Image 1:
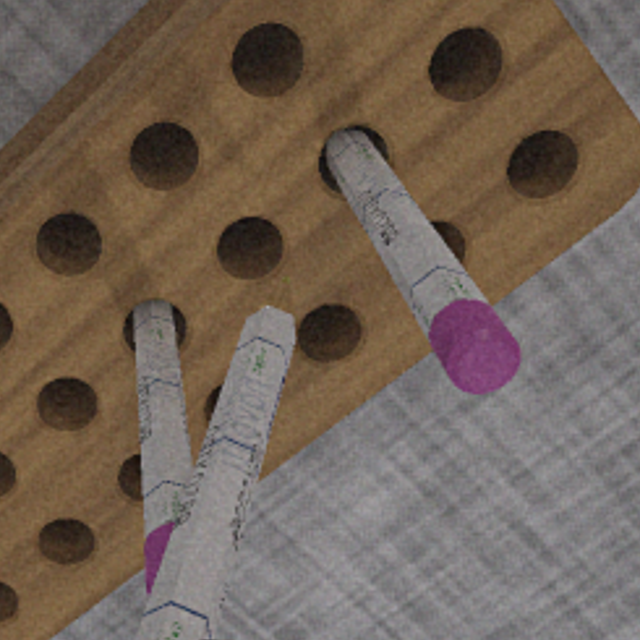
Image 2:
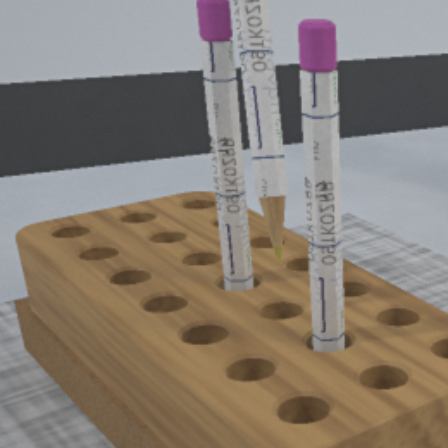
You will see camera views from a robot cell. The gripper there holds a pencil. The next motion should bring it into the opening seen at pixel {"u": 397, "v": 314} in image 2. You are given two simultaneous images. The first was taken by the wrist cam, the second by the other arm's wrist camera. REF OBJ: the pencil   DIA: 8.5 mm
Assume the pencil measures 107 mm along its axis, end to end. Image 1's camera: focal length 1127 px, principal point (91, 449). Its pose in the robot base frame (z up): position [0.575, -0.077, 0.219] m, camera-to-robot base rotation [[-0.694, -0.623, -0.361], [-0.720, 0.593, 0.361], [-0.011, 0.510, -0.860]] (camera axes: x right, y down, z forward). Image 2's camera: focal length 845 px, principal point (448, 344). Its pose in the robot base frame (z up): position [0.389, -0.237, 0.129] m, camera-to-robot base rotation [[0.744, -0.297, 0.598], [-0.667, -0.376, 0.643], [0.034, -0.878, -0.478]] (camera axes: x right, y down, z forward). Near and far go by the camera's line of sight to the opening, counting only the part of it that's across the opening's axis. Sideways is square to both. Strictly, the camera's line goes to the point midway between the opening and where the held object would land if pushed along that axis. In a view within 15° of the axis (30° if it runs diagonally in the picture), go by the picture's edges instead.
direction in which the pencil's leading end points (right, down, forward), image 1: [0.28, -0.58, 0.77]
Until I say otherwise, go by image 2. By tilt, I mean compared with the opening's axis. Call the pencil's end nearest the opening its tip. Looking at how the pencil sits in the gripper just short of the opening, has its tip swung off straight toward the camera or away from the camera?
Its tip has swung 16° toward the camera.
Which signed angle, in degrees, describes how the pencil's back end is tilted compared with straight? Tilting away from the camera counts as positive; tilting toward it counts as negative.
+16°
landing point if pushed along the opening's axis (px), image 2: (282, 315)
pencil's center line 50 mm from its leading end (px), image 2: (258, 70)
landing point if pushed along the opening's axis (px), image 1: (275, 243)
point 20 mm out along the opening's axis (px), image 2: (398, 249)
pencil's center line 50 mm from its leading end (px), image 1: (235, 444)
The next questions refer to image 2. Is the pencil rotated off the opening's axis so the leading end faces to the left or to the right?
right
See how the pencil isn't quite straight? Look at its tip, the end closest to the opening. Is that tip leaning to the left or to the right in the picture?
Right
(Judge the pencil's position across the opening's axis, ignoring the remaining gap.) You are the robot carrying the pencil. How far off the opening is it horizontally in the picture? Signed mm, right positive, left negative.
-33 mm
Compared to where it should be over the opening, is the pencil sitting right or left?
left
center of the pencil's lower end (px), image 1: (287, 277)
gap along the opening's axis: 16 mm
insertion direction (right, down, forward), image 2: [-0.03, 0.88, 0.48]
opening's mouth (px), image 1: (268, 62)
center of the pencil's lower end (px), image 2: (279, 261)
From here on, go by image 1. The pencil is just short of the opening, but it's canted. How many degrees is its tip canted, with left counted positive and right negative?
-17°
